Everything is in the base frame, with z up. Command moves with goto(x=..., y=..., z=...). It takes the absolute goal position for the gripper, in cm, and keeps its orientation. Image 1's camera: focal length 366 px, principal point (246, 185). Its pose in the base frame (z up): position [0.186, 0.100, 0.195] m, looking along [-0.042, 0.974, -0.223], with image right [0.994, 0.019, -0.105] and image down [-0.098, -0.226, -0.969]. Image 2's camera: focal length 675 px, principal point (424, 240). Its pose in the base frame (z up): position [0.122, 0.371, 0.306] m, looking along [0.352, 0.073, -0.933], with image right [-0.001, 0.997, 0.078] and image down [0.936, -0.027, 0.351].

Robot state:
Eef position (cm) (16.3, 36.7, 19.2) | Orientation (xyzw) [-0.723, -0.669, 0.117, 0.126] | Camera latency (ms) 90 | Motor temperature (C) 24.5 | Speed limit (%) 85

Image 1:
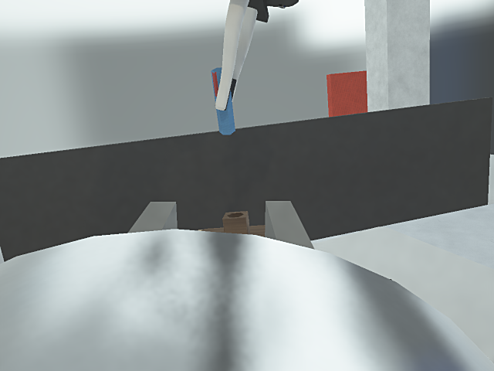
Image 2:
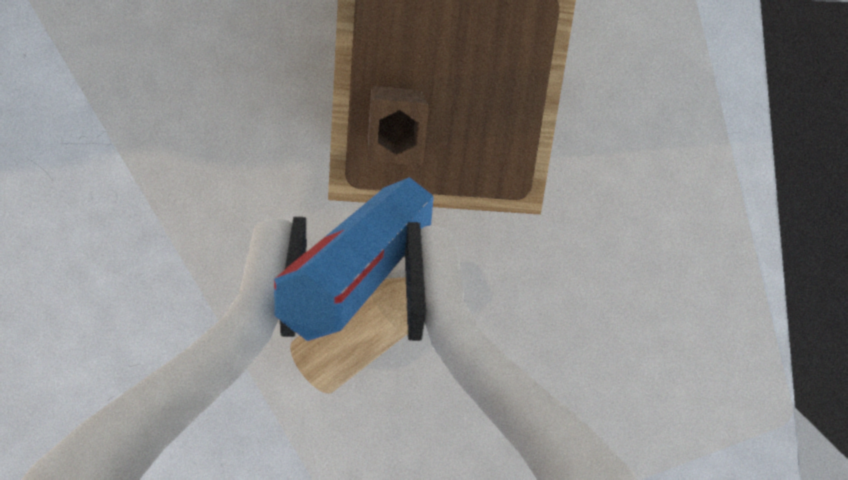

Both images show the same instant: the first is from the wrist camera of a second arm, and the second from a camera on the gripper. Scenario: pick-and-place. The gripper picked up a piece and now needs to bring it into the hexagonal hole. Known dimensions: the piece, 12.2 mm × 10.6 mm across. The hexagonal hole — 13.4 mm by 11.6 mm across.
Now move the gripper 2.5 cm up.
goto(x=16.3, y=36.7, z=21.7)
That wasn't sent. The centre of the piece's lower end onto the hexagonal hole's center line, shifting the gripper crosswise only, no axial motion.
goto(x=16.2, y=36.8, z=19.2)
